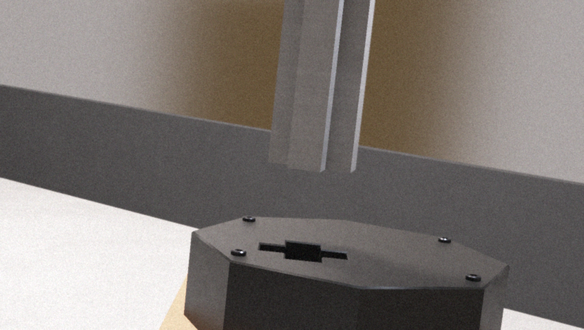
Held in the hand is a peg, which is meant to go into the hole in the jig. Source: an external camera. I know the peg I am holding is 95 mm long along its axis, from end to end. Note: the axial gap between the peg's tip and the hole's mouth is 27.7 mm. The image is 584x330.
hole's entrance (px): (303, 250)
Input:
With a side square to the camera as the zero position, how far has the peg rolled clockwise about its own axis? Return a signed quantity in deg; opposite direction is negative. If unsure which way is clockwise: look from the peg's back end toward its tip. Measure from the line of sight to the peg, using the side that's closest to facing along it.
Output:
11
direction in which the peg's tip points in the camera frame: [-0.11, 0.99, 0.12]
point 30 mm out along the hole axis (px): (313, 163)
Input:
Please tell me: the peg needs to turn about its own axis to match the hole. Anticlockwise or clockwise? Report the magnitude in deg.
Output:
12 degrees anticlockwise
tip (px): (311, 165)
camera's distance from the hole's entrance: 32.4 cm
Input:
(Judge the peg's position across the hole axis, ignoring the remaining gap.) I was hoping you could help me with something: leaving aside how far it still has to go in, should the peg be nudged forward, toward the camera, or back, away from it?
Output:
forward
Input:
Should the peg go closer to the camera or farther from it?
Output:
Closer
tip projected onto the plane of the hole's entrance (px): (303, 243)
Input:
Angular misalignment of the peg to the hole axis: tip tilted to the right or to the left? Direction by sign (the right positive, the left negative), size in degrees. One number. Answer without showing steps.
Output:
0
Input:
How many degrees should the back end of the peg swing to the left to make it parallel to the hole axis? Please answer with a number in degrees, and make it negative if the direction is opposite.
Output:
0
